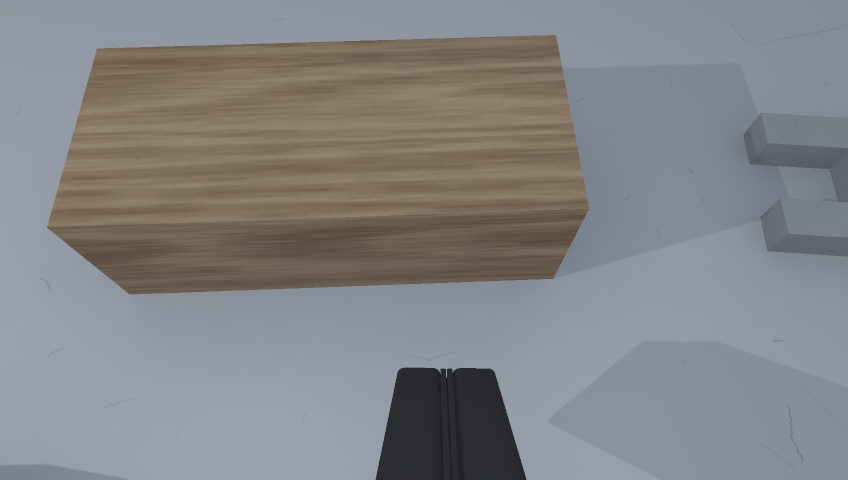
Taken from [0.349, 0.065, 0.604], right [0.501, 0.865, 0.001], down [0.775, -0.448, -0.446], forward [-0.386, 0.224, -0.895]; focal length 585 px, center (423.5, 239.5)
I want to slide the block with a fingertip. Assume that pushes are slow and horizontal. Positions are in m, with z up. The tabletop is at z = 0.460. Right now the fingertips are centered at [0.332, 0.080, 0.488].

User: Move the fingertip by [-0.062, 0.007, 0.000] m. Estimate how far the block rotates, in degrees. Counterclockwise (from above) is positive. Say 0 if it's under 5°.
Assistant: 0

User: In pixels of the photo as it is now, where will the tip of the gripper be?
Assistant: [335, 163]

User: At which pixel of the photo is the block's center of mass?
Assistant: [335, 169]
